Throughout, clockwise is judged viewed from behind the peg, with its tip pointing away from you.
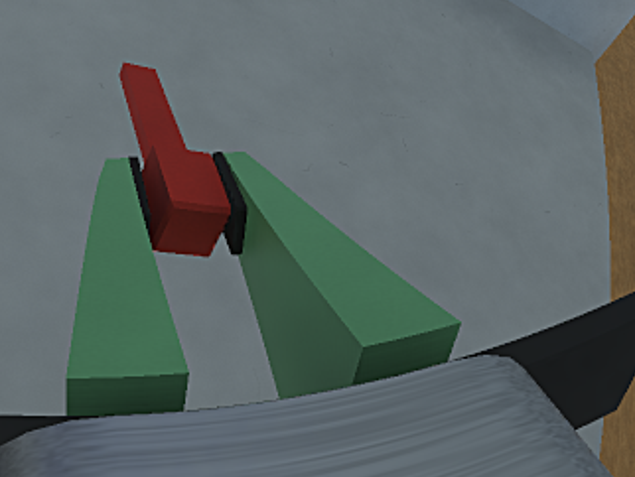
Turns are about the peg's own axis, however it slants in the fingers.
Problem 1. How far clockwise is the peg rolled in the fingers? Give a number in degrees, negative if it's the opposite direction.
16.6
